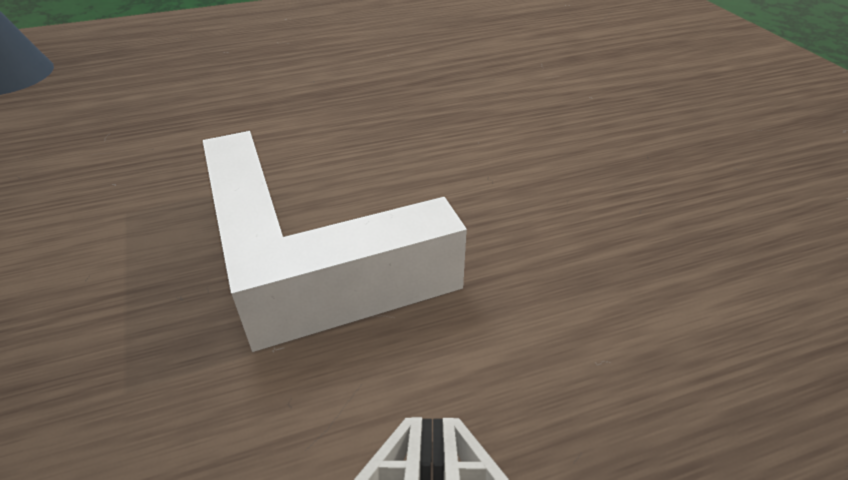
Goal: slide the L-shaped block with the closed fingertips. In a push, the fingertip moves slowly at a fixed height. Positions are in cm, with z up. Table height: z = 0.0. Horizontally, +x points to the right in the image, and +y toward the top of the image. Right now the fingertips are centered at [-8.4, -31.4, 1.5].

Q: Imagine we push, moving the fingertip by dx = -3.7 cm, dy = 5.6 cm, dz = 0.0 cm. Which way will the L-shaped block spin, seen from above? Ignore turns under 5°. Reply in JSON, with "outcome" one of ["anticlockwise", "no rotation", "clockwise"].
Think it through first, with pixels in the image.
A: The push goes from [432, 426] to [314, 264].
In the image, it goes mostly up.
The center of mass is at [298, 242]. Projected to the push's height, it's at [297, 237].
The push's line passes through the center of mass.
Pushing up, through the center of mass, slides it with almost no turn.
Answer: {"outcome": "no rotation"}

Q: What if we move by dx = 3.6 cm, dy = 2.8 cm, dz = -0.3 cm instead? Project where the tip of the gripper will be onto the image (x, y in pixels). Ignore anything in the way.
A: [556, 342]

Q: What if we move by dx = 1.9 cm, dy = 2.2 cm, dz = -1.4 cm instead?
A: [497, 381]
